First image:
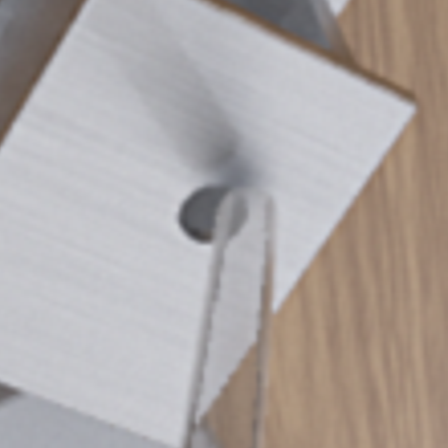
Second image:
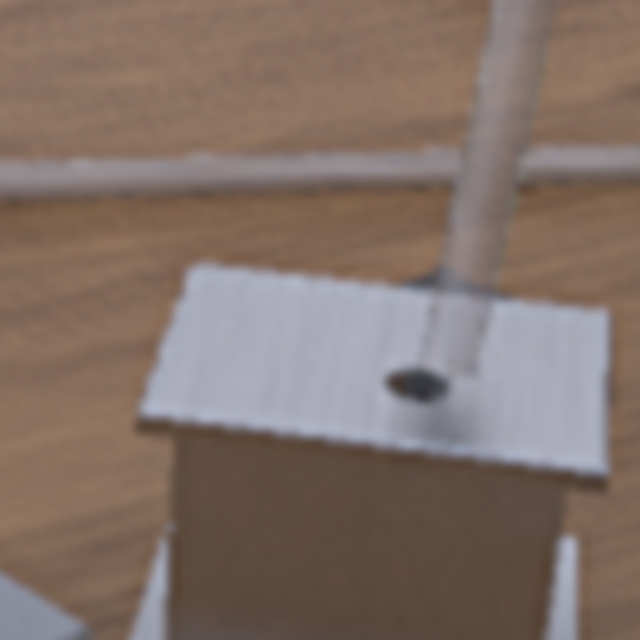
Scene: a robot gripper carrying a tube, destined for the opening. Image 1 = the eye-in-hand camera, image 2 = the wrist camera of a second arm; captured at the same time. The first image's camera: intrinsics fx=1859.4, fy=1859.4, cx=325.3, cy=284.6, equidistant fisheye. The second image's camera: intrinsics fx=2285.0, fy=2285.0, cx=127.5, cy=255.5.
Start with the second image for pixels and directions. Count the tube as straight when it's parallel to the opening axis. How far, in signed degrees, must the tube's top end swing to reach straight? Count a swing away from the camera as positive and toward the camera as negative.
-16°
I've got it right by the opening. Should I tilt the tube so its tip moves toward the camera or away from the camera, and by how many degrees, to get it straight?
Tip away from the camera, 16°
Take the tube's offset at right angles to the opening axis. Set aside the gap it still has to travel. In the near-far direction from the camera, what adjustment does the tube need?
Move it farther from the camera.
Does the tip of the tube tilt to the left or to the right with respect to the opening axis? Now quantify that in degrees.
6° left
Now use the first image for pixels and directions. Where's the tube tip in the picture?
[248, 217]
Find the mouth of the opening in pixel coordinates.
[212, 215]
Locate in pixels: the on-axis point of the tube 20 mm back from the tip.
[239, 291]
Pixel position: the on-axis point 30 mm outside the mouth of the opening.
[260, 398]
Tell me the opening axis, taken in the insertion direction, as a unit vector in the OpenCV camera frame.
[-0.18, -0.55, 0.81]
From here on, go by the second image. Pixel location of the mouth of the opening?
[417, 384]
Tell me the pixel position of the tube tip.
[447, 369]
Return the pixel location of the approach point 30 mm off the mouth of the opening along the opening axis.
[445, 115]
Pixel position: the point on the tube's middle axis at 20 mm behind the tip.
[488, 177]
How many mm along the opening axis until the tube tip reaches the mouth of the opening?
3.3 mm
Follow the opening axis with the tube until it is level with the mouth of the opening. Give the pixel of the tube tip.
[444, 397]
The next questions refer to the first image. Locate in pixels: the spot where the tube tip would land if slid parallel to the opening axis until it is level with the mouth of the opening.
[243, 199]
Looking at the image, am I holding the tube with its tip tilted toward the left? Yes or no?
No
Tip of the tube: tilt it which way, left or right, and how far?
8° to the left
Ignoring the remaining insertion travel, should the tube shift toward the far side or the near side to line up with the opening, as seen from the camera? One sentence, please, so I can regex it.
It should shift toward the far side.
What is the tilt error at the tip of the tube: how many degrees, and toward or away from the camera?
15° away from the camera
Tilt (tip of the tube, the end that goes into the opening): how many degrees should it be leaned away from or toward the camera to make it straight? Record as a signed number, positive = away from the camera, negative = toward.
-15°
